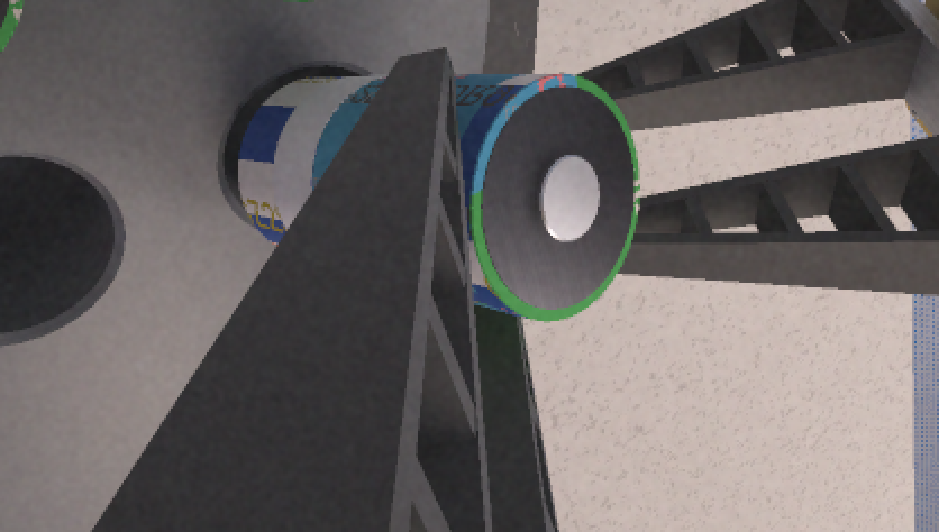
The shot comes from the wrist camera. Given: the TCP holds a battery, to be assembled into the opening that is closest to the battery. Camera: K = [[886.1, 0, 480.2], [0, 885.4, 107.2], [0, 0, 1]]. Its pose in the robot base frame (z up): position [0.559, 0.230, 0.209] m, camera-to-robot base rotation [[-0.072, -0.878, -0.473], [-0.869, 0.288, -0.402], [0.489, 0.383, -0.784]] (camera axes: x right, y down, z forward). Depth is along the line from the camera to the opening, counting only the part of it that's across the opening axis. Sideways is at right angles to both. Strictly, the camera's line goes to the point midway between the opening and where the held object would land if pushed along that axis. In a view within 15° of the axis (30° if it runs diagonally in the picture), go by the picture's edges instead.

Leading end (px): (319, 165)
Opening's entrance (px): (315, 152)
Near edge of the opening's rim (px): (265, 89)
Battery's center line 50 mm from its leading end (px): (507, 190)
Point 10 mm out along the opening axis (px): (334, 175)
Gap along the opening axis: 7.4 mm
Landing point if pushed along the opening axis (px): (306, 149)
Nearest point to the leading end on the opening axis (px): (329, 168)
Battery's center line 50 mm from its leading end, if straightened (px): (443, 320)

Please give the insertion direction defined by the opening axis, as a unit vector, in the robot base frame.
[0.00, 0.00, -1.00]

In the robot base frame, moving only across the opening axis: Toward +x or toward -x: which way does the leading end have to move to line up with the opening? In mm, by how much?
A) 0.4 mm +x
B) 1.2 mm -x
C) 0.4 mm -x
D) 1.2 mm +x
B

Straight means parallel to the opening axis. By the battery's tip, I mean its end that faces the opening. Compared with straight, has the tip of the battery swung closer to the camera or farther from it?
farther

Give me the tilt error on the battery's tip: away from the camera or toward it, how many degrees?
Away from the camera, 9°

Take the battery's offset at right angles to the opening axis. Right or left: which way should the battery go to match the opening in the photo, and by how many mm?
Right, 1.0 mm

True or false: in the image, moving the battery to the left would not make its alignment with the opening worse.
False

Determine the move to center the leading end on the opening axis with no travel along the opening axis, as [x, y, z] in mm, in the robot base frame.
[-1.2, -1.6, 0.0]

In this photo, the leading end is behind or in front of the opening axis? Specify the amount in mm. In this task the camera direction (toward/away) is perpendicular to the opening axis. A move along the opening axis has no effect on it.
In front, 1.8 mm

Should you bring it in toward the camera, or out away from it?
Out away from it

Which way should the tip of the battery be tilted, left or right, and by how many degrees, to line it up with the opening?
Right, 22 degrees

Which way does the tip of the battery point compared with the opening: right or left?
Left
